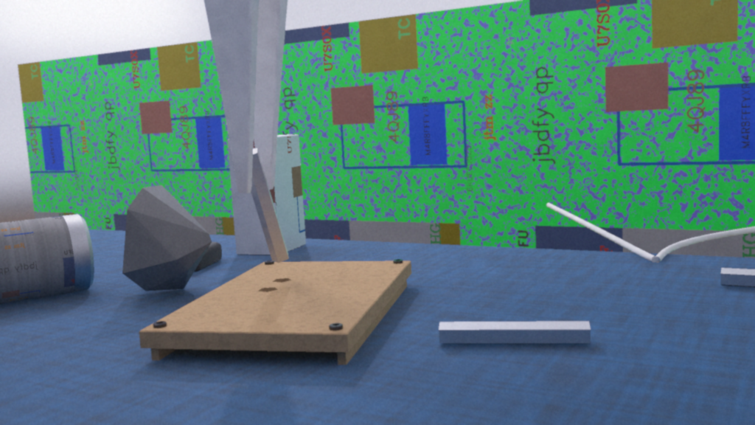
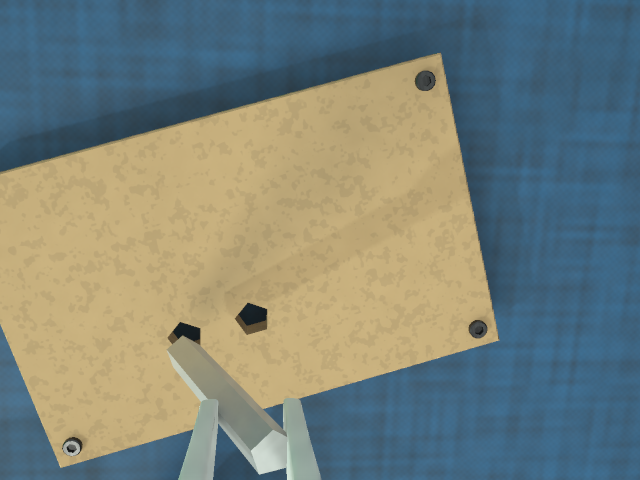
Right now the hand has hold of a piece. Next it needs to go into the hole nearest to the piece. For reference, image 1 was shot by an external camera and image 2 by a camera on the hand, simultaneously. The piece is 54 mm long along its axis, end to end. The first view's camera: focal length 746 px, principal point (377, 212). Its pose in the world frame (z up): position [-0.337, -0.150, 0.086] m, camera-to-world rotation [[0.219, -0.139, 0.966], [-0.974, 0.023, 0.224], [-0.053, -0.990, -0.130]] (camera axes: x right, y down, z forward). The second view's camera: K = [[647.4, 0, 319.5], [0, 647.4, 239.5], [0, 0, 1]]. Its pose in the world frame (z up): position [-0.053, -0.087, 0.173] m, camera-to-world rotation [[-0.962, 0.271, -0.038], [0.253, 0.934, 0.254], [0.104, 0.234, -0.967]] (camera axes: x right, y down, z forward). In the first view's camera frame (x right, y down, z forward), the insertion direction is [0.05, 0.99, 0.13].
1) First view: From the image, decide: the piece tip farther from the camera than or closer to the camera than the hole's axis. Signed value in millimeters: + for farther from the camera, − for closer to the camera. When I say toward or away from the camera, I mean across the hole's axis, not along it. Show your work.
The first view: tip at (281, 257), hole at (282, 280)
The second view: tip at (183, 352), hole at (185, 338)
Let g be the gap along the axis, d the offset away from the first view's camera, and s the offset to the right in the first view
s ≈ 0.3 mm
In the first view it looks 10.2 mm out along the axis: 0.98 g + 0.21 d = 10.2
In the second view it looks 3.4 mm out along the axis: 0.39 g + 0.72 d - 0.58 s = 3.4
Solving: g = 10.6 mm, d = -0.8 mm
=> -0.8
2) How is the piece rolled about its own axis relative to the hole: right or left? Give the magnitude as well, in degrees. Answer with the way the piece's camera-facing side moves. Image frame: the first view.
left, 17°
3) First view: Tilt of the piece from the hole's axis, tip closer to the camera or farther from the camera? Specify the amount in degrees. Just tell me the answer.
farther, 19°
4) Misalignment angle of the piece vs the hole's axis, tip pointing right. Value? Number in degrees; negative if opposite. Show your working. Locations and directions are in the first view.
Tip at (281, 257)
30 mm back along its center line: (263, 200)
If it were straight, that would be at (276, 192)
The difference has a component of 12.9 px left
At about 2.26 px/mm, that's 12.9 / 2.26 = 5.7 mm
Its rear end leans asin(5.7 / 30) = 11° that way, so its tip points right
=> 11
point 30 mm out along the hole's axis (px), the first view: (277, 215)
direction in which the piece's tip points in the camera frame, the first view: [0.19, 0.86, 0.47]
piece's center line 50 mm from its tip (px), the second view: (264, 443)
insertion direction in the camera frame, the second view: [-0.10, -0.23, 0.97]
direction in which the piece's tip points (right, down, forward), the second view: [-0.47, -0.17, 0.86]
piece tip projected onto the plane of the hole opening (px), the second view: (187, 335)
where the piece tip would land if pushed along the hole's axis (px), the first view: (282, 280)
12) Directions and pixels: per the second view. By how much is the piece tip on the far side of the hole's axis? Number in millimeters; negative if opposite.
-0.7
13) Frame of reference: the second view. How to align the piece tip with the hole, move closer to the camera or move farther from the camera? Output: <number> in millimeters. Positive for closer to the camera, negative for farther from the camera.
-0.7
